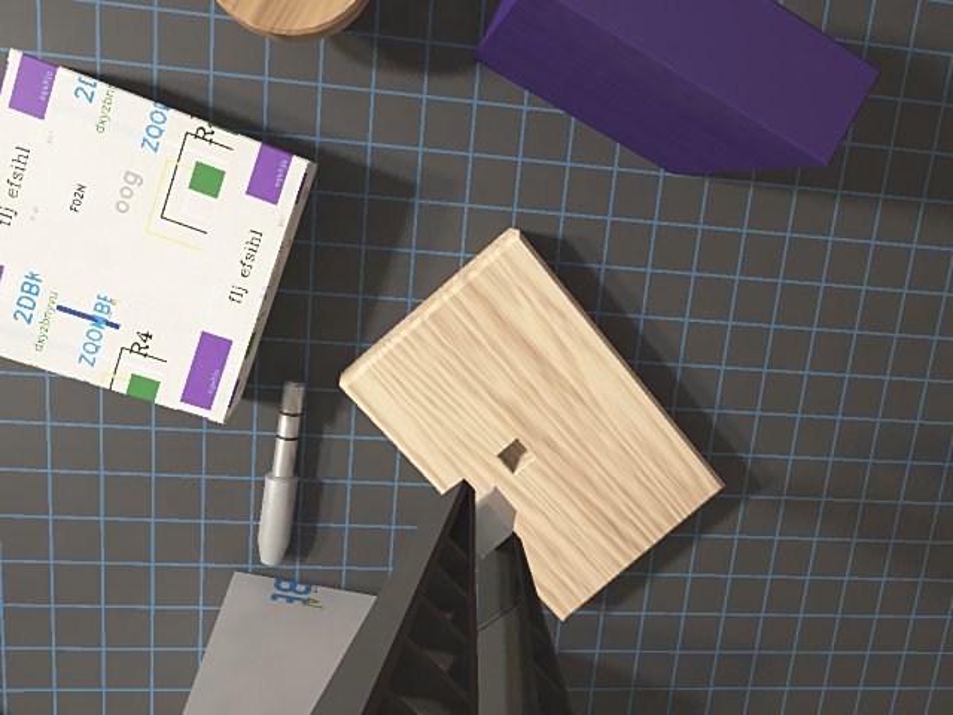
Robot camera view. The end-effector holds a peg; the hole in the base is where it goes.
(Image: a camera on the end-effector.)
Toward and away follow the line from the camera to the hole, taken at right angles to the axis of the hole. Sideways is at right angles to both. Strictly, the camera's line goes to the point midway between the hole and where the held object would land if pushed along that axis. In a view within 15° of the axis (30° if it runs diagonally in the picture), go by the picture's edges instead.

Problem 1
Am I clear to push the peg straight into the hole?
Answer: No. Tilt the peg's back end 5 degrees to the right and 19 degrees further from the camera, pivoting on its leading end. Move the peg 11 mm to the right and 16 mm further from the camera. Then slide it straight in.
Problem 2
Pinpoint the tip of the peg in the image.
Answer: (493, 508)
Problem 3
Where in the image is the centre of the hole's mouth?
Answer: (515, 456)
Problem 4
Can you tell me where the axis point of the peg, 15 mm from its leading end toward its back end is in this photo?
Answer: (488, 520)
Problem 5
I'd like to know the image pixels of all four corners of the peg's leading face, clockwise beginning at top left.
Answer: (470, 506), (495, 485), (516, 510), (491, 532)
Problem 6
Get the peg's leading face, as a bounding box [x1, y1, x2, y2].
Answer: [470, 485, 516, 532]
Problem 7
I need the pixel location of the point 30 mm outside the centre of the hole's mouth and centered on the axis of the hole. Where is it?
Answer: (536, 495)
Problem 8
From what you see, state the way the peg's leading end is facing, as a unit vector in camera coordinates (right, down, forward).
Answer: [0.08, 0.05, 1.00]
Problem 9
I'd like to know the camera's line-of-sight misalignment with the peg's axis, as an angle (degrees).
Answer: 9
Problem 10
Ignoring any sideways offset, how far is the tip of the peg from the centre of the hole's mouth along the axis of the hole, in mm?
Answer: 61 mm
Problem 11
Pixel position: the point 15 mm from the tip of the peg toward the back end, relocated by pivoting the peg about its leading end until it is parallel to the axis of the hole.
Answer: (504, 539)
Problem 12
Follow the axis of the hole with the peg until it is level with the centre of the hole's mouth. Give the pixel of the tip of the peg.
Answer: (461, 423)
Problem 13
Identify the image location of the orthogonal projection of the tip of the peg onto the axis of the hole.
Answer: (566, 550)
